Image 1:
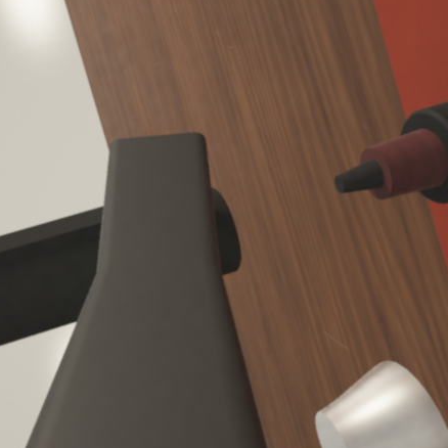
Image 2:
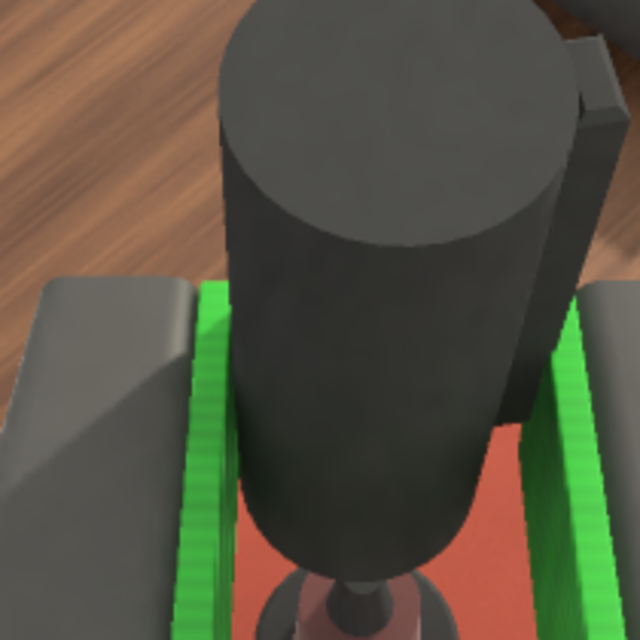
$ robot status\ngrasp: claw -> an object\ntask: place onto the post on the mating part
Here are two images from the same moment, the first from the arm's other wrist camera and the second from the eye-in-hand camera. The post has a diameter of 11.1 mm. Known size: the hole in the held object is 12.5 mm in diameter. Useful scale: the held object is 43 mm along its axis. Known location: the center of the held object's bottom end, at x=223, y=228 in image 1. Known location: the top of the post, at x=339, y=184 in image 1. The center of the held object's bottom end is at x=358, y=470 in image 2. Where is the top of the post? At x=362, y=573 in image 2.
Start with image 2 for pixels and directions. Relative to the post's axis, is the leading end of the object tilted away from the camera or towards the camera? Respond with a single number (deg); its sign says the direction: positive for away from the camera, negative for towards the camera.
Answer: 0.8
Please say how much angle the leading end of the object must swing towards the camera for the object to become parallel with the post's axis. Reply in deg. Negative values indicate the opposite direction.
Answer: 0.8
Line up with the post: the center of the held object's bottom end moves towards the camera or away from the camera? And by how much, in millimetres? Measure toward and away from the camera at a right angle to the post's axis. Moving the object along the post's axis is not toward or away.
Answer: 1.4 mm away
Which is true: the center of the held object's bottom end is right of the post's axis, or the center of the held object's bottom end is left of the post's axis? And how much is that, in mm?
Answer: 0.8 mm left
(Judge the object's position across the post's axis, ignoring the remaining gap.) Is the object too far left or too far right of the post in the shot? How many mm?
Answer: Left, 0.8 mm
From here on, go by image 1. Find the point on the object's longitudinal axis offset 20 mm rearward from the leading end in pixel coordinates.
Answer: x=115, y=261
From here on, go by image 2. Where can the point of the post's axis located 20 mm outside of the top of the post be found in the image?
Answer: x=370, y=471
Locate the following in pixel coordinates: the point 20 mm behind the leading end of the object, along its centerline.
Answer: x=372, y=330
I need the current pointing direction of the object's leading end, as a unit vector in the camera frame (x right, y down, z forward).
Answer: [-0.02, 0.46, 0.89]
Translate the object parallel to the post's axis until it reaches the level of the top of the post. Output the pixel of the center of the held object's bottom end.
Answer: x=350, y=589
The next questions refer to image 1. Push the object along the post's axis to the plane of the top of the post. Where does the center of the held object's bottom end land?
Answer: x=342, y=192
